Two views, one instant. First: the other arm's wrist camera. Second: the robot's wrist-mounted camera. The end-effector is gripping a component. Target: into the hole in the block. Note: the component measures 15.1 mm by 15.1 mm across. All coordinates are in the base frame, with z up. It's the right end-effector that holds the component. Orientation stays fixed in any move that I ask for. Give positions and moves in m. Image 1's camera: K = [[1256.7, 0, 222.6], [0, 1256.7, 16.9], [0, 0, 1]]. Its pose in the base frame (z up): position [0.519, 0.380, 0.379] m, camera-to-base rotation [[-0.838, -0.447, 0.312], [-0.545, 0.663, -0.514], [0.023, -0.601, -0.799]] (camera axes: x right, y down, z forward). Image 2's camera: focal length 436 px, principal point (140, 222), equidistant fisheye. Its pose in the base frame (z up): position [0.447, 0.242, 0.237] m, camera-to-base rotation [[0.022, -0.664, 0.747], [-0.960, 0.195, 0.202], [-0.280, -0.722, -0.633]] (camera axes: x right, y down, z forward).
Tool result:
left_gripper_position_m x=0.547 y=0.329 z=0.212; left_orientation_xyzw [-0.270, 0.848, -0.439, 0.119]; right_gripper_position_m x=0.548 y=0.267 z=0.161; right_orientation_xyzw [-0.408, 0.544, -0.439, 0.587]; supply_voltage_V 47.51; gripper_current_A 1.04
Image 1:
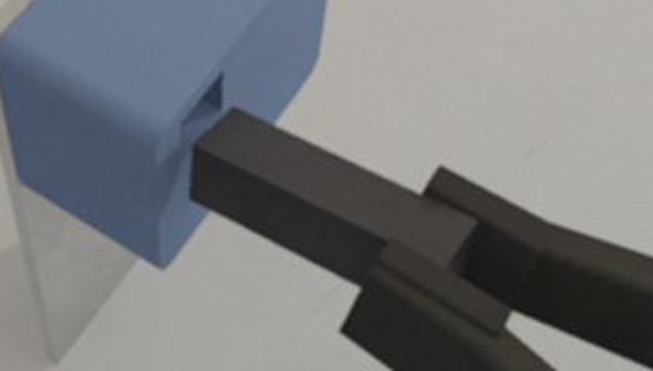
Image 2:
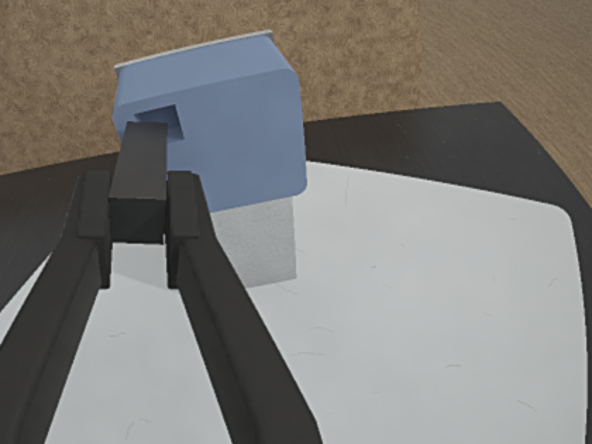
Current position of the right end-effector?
x=0.548 y=0.267 z=0.161
